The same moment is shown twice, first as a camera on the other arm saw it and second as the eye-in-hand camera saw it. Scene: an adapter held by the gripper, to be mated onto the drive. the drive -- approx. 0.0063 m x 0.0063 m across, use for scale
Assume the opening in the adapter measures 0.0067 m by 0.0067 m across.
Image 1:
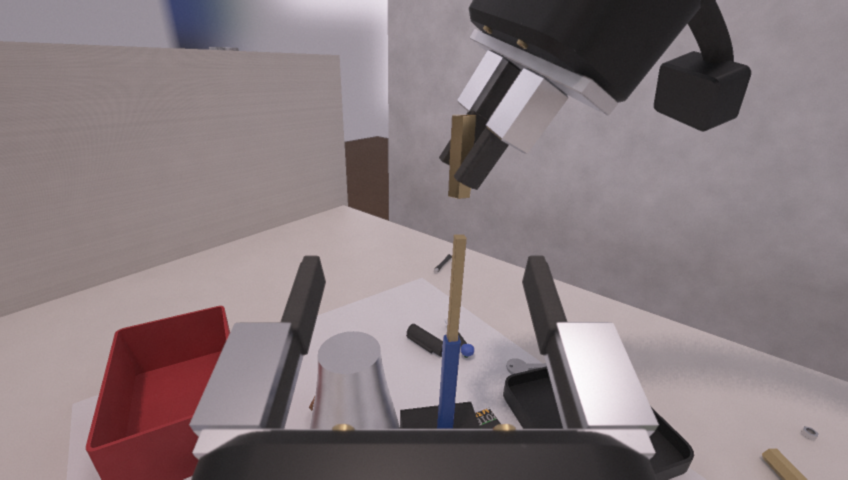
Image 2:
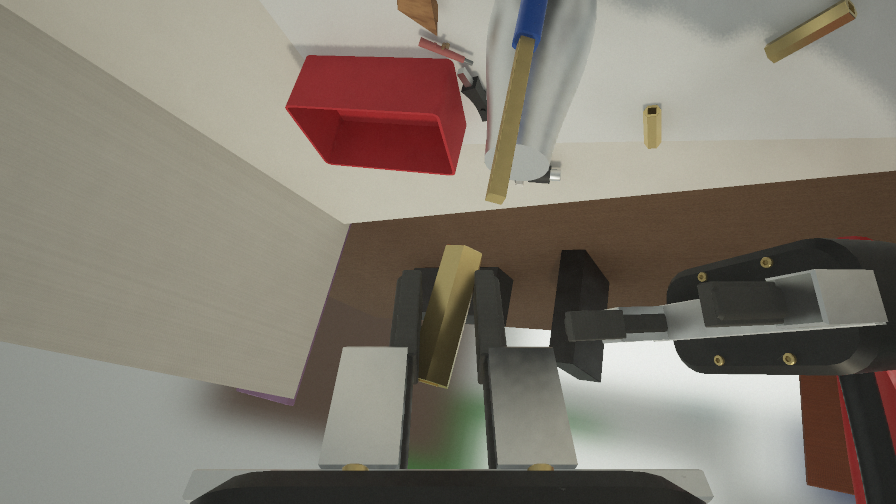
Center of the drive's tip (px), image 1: (460, 236)
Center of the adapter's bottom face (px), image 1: (459, 195)
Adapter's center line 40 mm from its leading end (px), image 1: (463, 122)
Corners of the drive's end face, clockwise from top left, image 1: (453, 234), (464, 234), (466, 238), (456, 239)
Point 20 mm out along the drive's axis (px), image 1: (462, 204)
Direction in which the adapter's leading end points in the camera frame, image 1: [-0.02, 0.93, 0.37]
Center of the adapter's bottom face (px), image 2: (464, 252)
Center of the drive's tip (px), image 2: (495, 198)
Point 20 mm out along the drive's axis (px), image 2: (485, 250)
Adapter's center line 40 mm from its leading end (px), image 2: (430, 370)
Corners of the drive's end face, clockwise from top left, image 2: (488, 192), (506, 197), (501, 205), (484, 200)
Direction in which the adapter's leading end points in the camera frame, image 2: [0.27, -0.90, 0.35]
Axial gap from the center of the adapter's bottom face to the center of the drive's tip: 22.6 mm
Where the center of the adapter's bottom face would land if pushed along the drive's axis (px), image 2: (476, 194)
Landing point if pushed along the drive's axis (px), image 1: (456, 232)

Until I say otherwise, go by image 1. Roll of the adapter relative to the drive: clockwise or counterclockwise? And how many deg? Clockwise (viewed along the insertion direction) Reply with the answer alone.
Counterclockwise, 11°

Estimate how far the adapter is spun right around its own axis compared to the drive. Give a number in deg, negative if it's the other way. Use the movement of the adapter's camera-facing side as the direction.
+11

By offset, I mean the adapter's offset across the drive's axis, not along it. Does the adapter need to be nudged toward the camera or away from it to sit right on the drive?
Toward it

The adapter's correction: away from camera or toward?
Toward the camera.

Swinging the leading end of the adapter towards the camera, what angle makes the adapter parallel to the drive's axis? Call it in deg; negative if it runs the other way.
-3

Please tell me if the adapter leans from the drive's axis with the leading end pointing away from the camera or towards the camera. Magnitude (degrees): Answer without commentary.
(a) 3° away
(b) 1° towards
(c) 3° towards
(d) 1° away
c

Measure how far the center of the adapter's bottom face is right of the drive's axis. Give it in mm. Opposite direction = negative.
-2.3

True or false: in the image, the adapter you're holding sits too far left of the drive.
True
